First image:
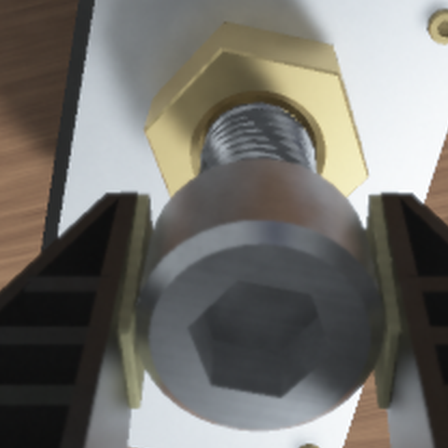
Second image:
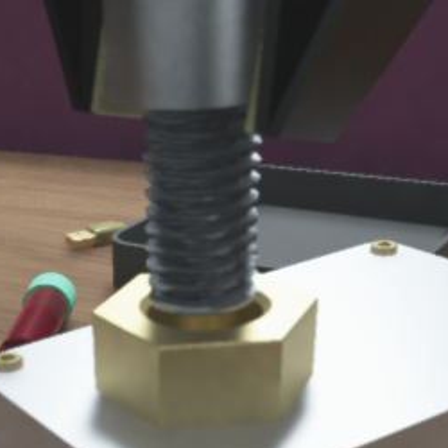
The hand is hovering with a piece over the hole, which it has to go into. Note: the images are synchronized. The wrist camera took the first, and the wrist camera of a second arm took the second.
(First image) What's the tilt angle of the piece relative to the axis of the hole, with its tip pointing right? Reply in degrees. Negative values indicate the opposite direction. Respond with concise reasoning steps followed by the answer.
Tip at (257, 152)
30 mm back along its center line: (258, 262)
If it were straight, that would be at (256, 264)
The difference has a component of 1.9 px right
At about 8.91 px/mm, that's 1.9 / 8.91 = 0.2 mm
Its rear end leans asin(0.2 / 30) = 0° that way
Answer: 0

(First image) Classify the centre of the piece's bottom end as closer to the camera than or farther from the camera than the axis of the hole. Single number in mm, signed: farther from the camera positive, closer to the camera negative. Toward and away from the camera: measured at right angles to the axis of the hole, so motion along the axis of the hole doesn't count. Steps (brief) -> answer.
The first image: tip at (257, 152), hole at (258, 154)
The second image: tip at (201, 297), hole at (204, 304)
Let g be the gap along the axis, d the offset away from the first image's camera, and s the offset to the right in the first image
s ≈ -0.1 mm
In the first image it looks -0.2 mm out along the axis: 0.42 g + 0.91 d = -0.2
In the second image it looks 1.0 mm out along the axis: 0.93 g + 0.29 d + 0.23 s = 1.0
Solving: g = 1.4 mm, d = -0.8 mm
Answer: -0.8
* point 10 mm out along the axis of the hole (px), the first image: (257, 186)
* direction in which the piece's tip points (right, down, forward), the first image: [-0.01, -0.39, 0.92]
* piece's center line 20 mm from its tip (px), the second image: (200, 159)
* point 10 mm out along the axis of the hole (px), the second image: (205, 238)
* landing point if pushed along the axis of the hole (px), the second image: (201, 306)
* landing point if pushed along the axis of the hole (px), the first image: (257, 148)
